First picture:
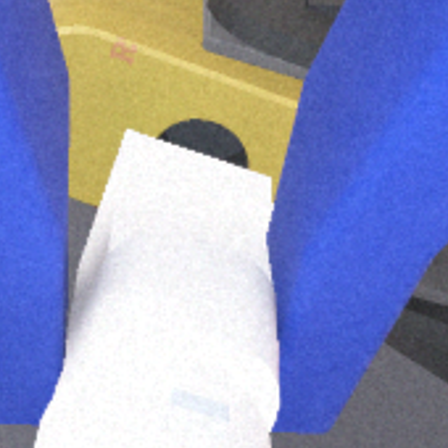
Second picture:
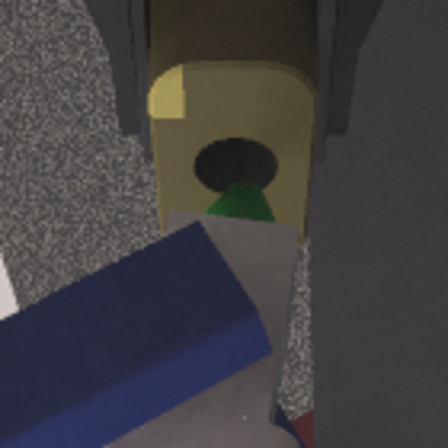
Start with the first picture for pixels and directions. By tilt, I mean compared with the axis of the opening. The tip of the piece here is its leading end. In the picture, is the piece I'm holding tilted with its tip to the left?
Yes
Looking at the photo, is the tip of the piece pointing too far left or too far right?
It's pointing too far left.
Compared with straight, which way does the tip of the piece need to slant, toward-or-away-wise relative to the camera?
Toward the camera
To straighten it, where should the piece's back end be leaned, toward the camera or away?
It should be leaned away from the camera.
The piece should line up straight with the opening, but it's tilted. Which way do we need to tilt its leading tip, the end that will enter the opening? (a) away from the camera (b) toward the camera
b
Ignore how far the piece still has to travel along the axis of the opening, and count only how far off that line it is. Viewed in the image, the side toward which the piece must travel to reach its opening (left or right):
Right
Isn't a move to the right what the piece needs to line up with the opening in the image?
Yes
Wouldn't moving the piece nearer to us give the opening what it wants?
Yes
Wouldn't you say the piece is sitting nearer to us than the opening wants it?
No
